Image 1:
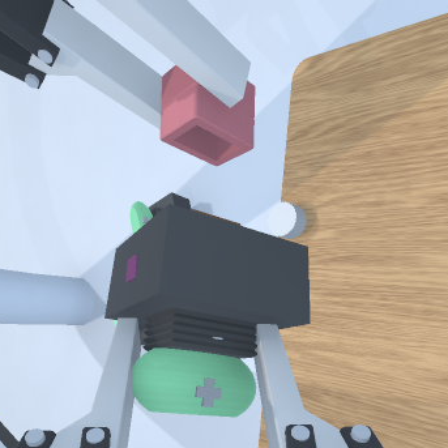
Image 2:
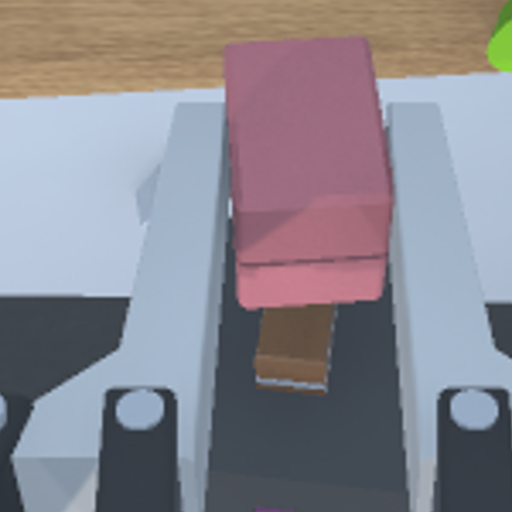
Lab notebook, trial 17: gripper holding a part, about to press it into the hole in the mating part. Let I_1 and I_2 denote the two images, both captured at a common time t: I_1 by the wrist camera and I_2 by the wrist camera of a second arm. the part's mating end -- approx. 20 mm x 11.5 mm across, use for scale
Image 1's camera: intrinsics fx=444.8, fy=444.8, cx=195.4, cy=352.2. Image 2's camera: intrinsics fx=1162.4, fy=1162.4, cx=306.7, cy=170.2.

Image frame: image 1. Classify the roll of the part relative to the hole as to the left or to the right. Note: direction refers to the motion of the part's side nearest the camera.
left
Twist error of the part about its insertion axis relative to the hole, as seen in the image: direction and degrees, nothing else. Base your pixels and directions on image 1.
counterclockwise 13°
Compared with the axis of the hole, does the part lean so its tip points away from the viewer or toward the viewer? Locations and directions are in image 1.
away
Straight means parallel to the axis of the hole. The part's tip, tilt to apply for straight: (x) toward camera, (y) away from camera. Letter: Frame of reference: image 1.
x
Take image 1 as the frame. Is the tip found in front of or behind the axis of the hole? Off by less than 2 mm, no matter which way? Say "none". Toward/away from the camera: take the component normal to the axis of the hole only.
none
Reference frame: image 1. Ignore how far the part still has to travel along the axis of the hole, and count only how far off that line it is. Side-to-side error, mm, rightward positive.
1.3 mm
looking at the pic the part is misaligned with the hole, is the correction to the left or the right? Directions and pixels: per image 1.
to the left
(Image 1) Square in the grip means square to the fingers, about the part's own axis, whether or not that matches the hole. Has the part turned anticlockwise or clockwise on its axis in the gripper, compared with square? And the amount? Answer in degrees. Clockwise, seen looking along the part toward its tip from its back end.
29° clockwise
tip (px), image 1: (209,221)
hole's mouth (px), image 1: (207,144)
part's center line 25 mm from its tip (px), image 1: (203,290)
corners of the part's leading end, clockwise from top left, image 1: (178,219), (192,208), (240,223), (223,233)
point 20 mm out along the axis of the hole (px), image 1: (205,199)
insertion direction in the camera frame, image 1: [0.03, -1.00, 0.06]
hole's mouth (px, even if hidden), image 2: (302,221)
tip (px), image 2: (298,308)
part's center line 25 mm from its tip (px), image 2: (299,388)
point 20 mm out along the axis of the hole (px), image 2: (299,293)
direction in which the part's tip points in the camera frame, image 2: [0.00, -0.67, -0.75]
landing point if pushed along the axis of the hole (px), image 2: (301,211)
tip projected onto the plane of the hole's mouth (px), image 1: (211,146)
